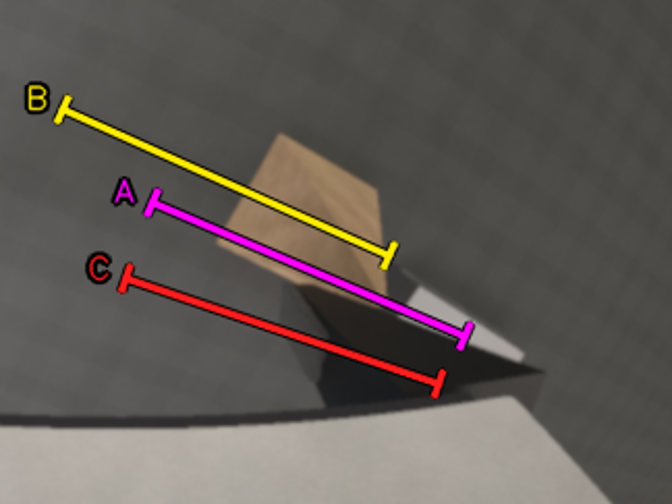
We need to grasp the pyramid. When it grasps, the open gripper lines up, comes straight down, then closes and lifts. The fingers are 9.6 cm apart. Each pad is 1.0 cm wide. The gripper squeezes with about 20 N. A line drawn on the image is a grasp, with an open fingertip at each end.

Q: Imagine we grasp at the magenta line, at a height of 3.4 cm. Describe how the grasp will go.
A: It's held firmly, and lifts cleanly.
